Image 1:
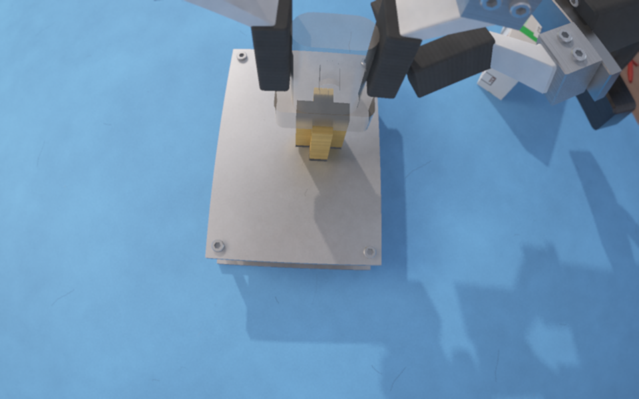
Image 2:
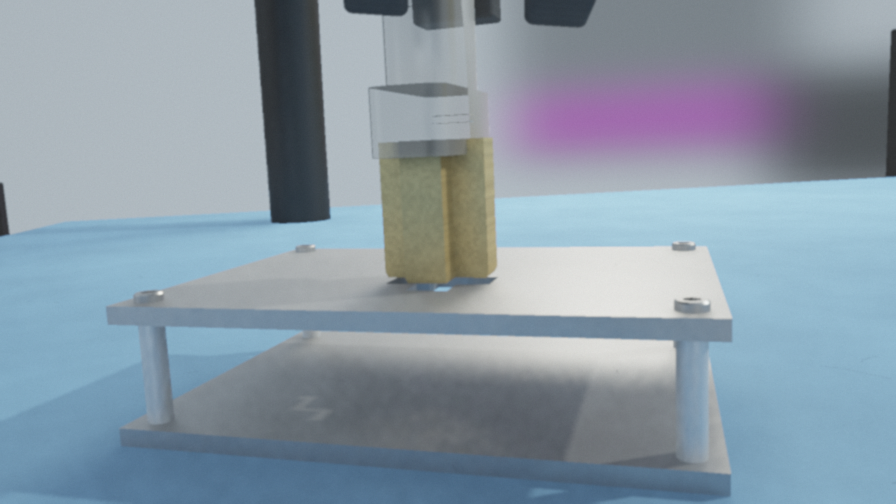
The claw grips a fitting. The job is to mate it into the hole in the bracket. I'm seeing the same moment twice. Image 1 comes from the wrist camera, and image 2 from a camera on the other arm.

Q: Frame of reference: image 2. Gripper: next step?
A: It's lined up and straight, so push it straight in.
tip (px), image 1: [318, 138]
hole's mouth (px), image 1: [318, 139]
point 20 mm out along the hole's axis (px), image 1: [321, 119]
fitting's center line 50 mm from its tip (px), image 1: [328, 78]
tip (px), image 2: [442, 274]
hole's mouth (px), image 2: [442, 280]
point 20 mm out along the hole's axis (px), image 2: [437, 182]
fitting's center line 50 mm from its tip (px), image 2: [430, 22]
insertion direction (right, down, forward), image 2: [0.04, 0.99, 0.14]
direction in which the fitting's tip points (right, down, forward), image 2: [0.05, 0.99, 0.14]
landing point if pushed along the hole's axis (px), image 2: [442, 280]
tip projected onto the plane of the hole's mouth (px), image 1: [318, 139]
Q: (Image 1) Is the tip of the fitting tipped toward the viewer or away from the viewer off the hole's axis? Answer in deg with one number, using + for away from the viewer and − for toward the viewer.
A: 0
